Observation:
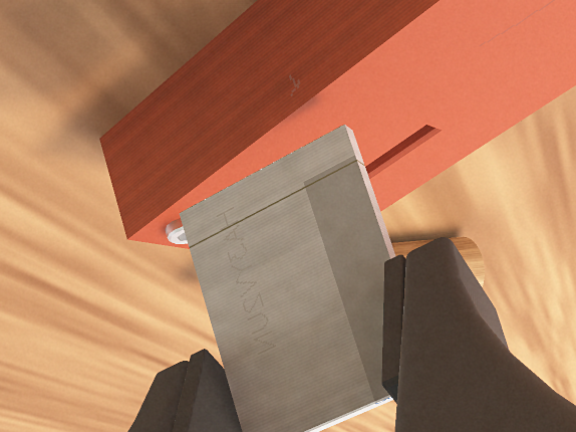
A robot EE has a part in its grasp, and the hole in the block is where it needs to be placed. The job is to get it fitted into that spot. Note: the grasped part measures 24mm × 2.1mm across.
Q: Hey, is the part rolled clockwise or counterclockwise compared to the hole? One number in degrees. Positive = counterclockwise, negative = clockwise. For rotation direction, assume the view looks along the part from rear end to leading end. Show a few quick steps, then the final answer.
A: Across its leading end, its midline runs from (183, 214) to (348, 125)
Matched to the hole, that would run from (199, 218) to (334, 119)
So it's rolled about 14° clockwise
=> -14

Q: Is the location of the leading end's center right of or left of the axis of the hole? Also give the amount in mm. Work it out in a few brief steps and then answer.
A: Leading end at (263, 171), hole at (364, 175)
Gap along the axis ≈ 4.1 mm
Pushed straight in, it lands at (253, 141)
Its miss has a component of 93.7 px left
Scale that way ≈ 7.7 px/mm
Offset = 93.7 / 7.7 = 12.2 mm
=> left, 12.2 mm

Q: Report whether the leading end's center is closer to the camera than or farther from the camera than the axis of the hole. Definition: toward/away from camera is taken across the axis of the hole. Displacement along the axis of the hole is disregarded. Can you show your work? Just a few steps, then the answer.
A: Leading end at (263, 171), hole at (364, 175)
Gap along the axis ≈ 4.1 mm
Pushed straight in, it lands at (253, 141)
Its miss has a component of 65.9 px closer to the camera
Scale that way ≈ 3.56 px/mm
Offset = 65.9 / 3.56 = 18.5 mm
=> closer

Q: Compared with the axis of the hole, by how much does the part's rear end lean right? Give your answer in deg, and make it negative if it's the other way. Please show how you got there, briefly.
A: Leading end at (263, 171)
30 mm back along its center line: (336, 403)
If it were straight, that would be at (336, 403)
The difference has a component of 0.3 px left
At about 8.85 px/mm, that's 0.3 / 8.85 = 0.0 mm
Its rear end leans asin(0.0 / 30) = 0° that way
=> 0
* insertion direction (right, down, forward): [-0.31, -0.92, 0.24]
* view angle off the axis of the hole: 65°
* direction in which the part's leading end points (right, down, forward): [-0.31, -0.92, 0.24]
